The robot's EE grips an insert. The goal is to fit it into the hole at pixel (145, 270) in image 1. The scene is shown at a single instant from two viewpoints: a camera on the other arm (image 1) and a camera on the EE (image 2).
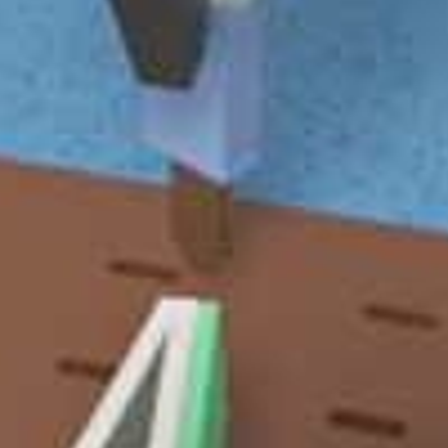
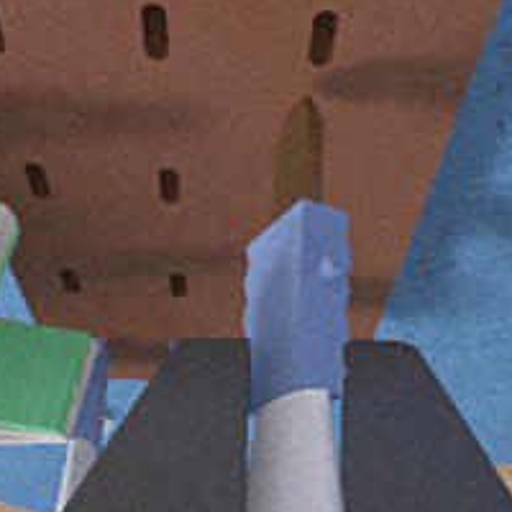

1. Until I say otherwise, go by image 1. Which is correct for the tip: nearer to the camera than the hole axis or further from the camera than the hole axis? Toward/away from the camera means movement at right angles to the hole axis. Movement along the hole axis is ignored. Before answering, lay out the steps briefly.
Image 1: tip at (200, 270), hole at (145, 270)
Image 2: tip at (299, 105), hole at (323, 39)
Let g be the gap along the axis, d the offset away from image 1's camera, and s the offset to the right in image 1
s ≈ 6.2 mm
In image 1 it looks -0.1 mm out along the axis: 0.78 g + 0.62 d - 0.01 s = -0.1
In image 2 it looks -2.5 mm across the axis (right is positive): 0.98 d + 0.2 s = -2.5
Solving: g = 3.0 mm, d = -3.8 mm
So: Nearer

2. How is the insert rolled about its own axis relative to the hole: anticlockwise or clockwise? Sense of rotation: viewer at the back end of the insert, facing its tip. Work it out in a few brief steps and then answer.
Across its tip, its midline runs from (187, 262) to (214, 278)
Matched to the hole, that would run from (183, 267) to (218, 273)
So it's rolled about 27° clockwise
So: Clockwise

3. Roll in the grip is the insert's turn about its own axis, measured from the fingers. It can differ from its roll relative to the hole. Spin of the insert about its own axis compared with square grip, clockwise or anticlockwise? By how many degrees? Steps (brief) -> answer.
Across its tip, its midline runs from (187, 262) to (214, 278)
Square in the fingers, that would run from (183, 267) to (218, 272)
So it's rolled about 31° clockwise
So: Clockwise, 31°

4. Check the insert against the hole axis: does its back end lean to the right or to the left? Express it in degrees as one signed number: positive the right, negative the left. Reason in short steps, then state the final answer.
Tip at (200, 270)
20 mm back along its center line: (200, 115)
If it were straight, that would be at (201, 114)
The difference has a component of 0.5 px to the left
At about 9.92 px/mm, that's 0.5 / 9.92 = 0.1 mm
Its back end leans asin(0.1 / 20) = 0° that way
So: 0
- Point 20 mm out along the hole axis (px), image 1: (140, 119)
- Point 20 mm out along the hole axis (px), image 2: (322, 205)
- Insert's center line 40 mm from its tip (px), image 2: (289, 458)
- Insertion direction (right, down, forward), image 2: [0.04, -0.92, 0.38]
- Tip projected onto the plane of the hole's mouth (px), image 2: (299, 83)
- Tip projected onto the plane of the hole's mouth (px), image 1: (200, 291)
